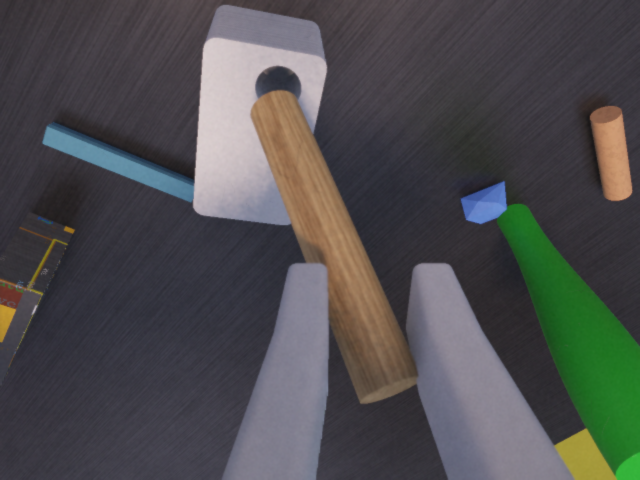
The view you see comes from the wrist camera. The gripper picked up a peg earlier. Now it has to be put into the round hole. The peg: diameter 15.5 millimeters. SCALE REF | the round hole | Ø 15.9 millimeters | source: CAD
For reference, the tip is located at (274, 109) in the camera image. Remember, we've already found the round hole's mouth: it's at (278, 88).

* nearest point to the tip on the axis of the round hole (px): (278, 115)
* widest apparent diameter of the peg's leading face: 50 px
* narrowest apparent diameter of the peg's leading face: 34 px
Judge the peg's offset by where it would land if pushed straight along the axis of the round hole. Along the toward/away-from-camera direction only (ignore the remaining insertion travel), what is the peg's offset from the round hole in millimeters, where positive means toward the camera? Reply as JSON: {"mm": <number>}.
{"mm": 2}
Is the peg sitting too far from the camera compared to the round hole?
No
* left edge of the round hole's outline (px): (255, 87)
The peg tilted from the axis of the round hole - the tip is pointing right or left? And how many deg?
18 deg left
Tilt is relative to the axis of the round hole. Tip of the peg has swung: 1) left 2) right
1
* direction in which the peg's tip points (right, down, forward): [-0.34, -0.83, 0.45]
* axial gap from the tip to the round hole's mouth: 21 mm
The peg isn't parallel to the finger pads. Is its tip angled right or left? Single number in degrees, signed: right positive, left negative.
-20
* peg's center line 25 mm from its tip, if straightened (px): (273, 149)
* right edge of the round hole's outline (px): (301, 89)
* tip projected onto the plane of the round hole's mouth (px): (274, 83)
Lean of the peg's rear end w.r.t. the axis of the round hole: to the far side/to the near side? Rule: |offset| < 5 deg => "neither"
far side
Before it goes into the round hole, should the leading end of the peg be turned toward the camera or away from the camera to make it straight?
away
